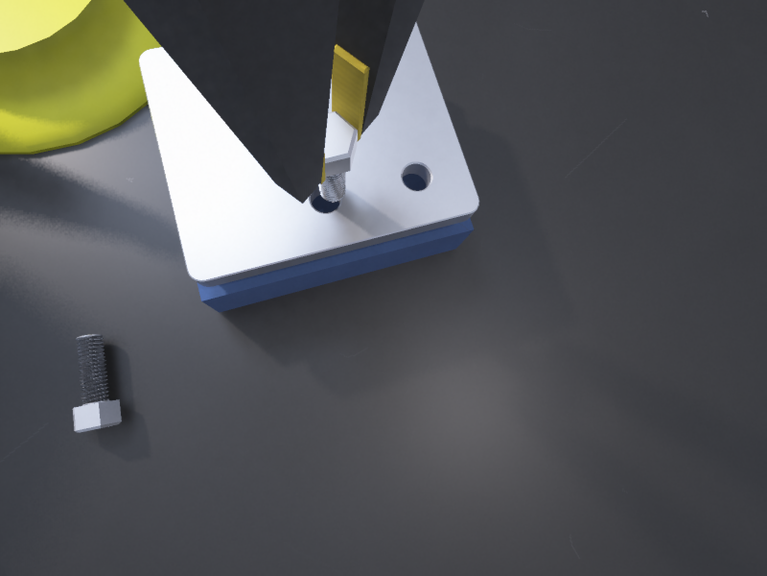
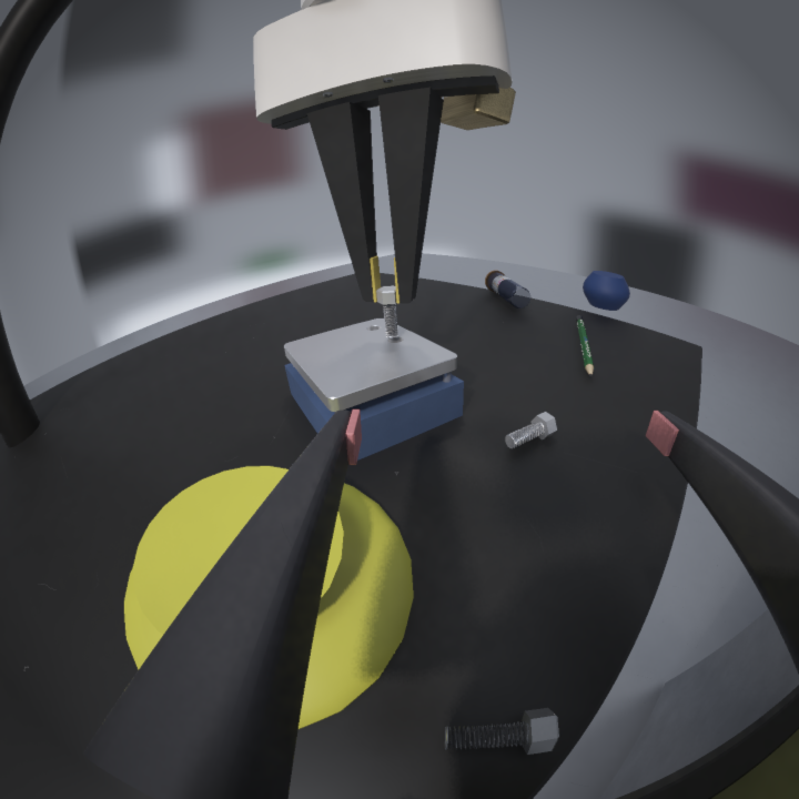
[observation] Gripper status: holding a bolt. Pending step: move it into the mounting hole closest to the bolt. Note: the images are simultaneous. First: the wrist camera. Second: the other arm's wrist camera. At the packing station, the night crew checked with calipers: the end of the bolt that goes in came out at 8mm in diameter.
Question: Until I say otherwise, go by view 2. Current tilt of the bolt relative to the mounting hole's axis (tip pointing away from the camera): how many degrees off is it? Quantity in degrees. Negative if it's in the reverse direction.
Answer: 2.3
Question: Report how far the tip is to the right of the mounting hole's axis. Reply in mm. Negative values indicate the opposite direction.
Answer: -2.1
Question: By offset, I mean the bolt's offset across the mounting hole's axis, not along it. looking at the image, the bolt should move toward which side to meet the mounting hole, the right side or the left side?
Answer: the right side
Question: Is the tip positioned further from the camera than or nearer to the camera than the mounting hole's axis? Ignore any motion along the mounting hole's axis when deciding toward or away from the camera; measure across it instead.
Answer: further
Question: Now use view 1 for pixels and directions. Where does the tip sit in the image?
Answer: (332, 190)
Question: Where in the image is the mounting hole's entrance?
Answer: (325, 198)
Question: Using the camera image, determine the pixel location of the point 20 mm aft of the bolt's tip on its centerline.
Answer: (330, 157)
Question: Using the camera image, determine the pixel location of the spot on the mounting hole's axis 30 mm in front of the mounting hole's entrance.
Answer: (324, 148)
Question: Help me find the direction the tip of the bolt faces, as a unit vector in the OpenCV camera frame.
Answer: [-0.07, 0.21, 0.97]
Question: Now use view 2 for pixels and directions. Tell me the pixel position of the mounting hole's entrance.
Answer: (395, 339)
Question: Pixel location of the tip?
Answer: (391, 335)
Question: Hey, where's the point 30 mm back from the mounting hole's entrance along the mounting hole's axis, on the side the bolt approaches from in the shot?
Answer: (392, 293)
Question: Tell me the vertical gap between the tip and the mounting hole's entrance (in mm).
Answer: 2.4
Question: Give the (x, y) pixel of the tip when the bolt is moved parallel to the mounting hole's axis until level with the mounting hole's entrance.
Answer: (392, 339)
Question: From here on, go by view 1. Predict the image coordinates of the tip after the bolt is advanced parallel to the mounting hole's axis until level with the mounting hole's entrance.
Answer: (332, 193)
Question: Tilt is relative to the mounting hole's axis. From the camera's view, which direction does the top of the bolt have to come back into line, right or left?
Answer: Right
